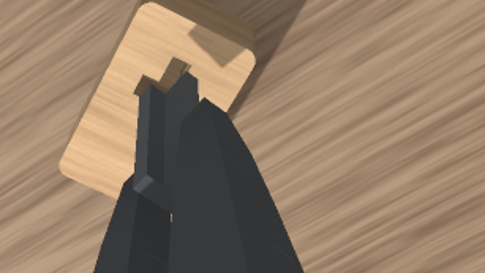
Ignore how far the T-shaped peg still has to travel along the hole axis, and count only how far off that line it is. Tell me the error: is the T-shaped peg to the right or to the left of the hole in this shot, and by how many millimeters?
To the right, 2 millimeters
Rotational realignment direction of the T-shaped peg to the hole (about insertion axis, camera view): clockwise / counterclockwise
counterclockwise
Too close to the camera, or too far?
Too close.
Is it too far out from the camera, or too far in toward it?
Too far in toward the camera, 3 mm.
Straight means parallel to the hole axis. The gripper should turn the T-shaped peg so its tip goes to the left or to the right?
So the tip goes to the right.
